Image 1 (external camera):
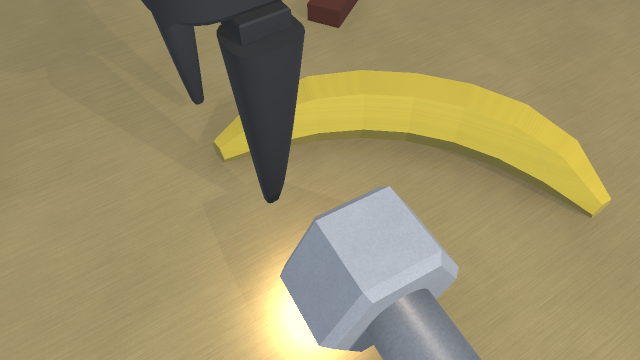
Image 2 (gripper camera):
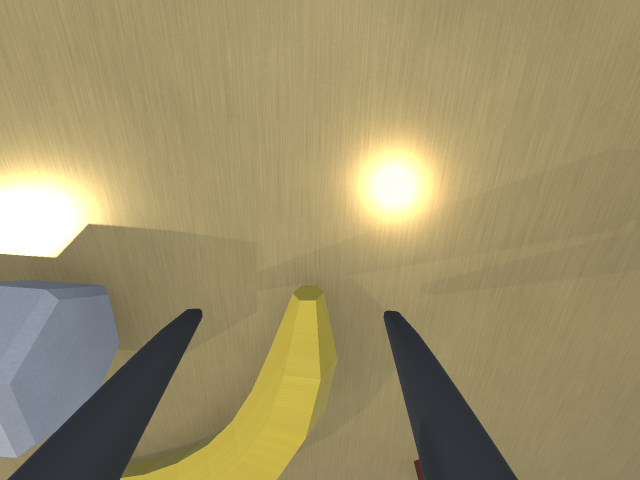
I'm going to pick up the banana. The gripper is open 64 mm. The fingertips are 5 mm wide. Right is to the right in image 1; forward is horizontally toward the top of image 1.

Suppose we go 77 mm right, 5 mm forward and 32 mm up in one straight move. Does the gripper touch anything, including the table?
No
